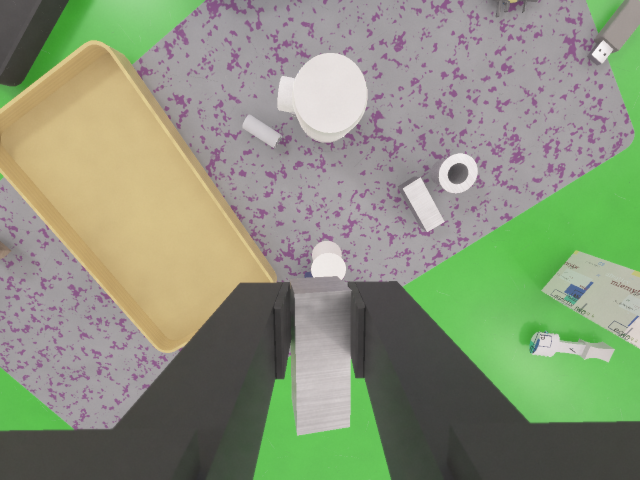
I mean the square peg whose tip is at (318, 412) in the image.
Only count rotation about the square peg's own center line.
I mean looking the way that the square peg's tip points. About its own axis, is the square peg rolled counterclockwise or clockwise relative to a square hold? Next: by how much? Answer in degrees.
counterclockwise, 11°
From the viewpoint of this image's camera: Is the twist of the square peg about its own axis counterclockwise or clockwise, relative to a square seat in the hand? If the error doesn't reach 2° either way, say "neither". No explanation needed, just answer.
counterclockwise
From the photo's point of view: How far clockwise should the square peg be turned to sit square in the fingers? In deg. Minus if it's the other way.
+11
